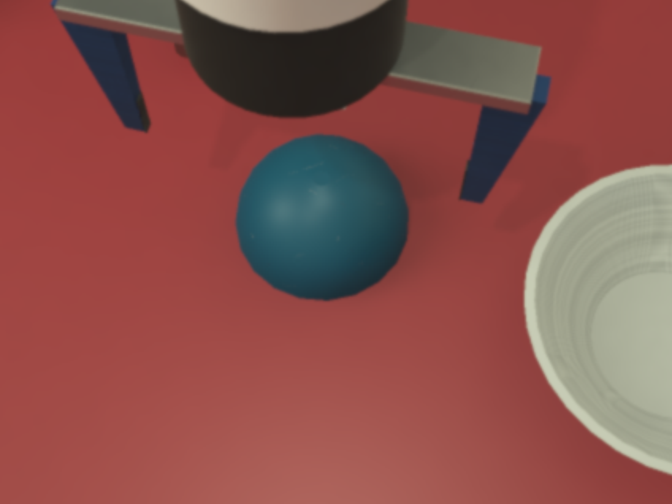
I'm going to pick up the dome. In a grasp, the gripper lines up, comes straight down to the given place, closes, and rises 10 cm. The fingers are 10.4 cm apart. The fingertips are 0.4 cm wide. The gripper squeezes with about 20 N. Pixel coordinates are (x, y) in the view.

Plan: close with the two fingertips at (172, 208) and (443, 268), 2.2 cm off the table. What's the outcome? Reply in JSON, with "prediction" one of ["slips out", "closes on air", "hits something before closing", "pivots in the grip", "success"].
{"prediction": "slips out"}
